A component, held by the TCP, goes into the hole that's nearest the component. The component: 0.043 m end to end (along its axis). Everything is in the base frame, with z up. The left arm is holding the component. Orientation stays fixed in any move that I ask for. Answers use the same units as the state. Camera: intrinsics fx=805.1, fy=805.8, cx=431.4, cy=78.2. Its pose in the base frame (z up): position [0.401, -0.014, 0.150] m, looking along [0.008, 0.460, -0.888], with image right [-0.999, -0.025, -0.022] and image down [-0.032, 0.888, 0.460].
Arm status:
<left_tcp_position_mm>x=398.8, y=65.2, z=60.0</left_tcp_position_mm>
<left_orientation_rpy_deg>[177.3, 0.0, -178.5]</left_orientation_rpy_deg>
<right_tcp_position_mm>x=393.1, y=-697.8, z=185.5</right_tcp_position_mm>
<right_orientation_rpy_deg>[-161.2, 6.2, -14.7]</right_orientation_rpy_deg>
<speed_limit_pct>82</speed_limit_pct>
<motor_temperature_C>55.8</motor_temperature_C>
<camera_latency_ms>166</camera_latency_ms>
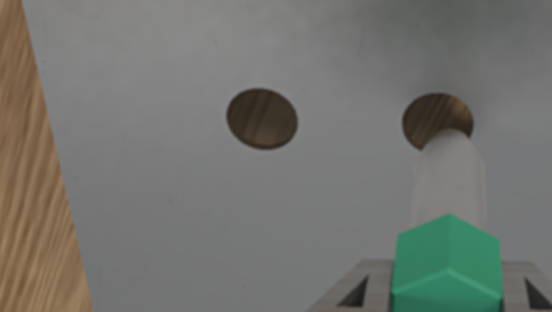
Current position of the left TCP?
x=398.8, y=65.2, z=60.0

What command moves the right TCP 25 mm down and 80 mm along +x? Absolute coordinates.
x=473.1, y=-697.8, z=160.5

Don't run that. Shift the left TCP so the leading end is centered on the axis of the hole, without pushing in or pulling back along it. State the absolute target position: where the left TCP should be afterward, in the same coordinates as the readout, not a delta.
x=401.2, y=63.3, z=60.0
